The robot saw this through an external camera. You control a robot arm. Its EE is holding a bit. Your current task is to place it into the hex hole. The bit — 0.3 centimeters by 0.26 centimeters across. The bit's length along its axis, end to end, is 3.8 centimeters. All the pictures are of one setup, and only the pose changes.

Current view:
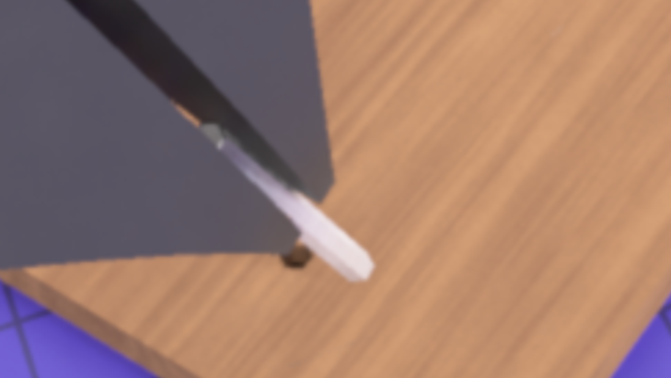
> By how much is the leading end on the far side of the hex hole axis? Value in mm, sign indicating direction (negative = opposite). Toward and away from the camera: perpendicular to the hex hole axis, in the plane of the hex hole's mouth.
-5

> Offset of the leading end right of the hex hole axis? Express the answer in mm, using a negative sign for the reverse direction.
6

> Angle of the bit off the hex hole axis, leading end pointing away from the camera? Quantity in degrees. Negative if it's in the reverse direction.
16

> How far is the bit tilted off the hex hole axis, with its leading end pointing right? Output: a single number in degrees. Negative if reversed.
16
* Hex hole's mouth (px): (295, 254)
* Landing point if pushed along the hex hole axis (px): (361, 285)

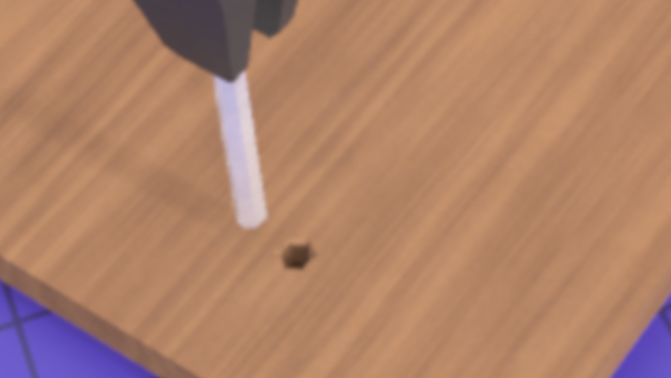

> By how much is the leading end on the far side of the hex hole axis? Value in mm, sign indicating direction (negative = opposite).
3

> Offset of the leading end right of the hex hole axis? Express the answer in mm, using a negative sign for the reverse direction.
-4

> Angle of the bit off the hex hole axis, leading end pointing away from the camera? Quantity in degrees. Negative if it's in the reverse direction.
-10
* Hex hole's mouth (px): (295, 254)
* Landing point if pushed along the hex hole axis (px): (253, 231)

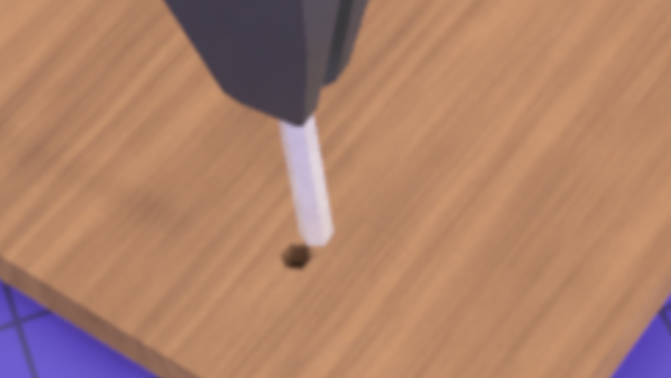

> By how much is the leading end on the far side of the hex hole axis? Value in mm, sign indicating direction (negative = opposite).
-5

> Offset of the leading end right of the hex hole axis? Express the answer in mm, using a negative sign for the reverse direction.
2

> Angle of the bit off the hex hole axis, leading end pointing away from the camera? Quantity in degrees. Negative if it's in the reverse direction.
-1

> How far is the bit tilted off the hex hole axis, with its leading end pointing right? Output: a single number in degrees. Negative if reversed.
1
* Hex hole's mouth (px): (295, 254)
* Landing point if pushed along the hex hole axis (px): (325, 290)

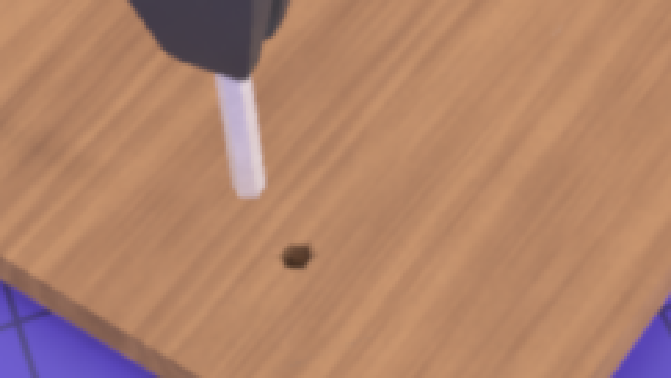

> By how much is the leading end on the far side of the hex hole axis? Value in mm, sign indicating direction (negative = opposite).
1

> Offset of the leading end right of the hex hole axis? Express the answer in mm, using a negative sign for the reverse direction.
-3

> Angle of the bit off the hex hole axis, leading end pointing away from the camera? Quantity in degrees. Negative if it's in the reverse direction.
2

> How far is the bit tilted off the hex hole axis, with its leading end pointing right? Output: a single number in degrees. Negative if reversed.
-1
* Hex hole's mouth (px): (295, 254)
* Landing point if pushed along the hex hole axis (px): (260, 249)
